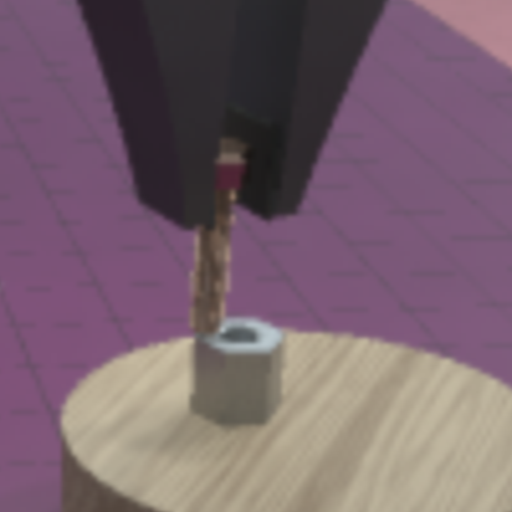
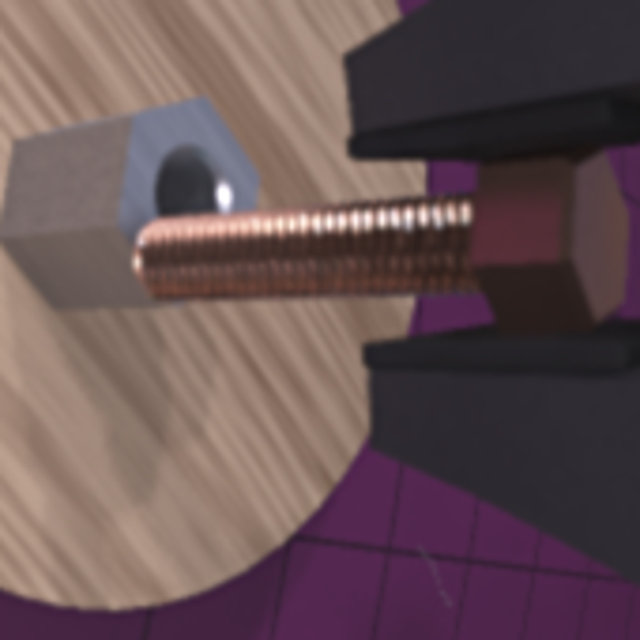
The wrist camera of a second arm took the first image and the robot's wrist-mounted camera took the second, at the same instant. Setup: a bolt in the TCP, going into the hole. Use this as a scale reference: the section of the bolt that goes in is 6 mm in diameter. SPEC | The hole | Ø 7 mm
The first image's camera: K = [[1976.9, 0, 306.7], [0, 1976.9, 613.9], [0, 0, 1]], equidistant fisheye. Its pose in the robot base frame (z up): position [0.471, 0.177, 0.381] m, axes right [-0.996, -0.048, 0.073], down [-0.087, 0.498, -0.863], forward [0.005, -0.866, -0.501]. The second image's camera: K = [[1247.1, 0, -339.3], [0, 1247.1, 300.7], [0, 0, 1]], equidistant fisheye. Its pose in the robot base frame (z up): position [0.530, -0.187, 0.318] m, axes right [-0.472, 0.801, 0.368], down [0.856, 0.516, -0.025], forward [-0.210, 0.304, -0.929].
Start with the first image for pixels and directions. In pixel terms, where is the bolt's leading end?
(206,328)
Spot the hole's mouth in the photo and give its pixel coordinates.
(239,334)
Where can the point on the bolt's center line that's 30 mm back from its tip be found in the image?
(219,164)
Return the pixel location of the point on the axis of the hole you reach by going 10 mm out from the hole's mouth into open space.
(243,279)
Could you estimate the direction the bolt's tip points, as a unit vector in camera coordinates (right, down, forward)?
[-0.10, 0.83, 0.55]
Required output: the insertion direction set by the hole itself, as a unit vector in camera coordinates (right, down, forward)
[-0.07, 0.86, 0.50]
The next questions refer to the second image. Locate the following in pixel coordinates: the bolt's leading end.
(161,261)
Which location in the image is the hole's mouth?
(193,199)
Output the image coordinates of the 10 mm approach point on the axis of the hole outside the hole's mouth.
(297,186)
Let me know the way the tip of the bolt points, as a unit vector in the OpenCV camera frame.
[-0.43, 0.02, 0.90]
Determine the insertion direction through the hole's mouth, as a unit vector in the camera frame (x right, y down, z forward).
[-0.37, 0.02, 0.93]
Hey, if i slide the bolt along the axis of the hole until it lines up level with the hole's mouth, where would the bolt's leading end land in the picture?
(157,261)
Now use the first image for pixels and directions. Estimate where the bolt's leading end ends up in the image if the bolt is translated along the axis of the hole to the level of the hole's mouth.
(205,329)
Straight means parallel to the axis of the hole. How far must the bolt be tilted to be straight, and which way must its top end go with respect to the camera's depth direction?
3 degrees, top end away from the camera
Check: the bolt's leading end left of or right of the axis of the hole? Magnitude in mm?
Left, 5.8 mm
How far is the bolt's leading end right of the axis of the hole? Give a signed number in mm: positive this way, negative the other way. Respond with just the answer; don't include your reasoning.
-5.8
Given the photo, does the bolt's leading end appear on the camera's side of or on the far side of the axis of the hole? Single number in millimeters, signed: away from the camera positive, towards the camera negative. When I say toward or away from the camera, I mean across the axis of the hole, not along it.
1.3
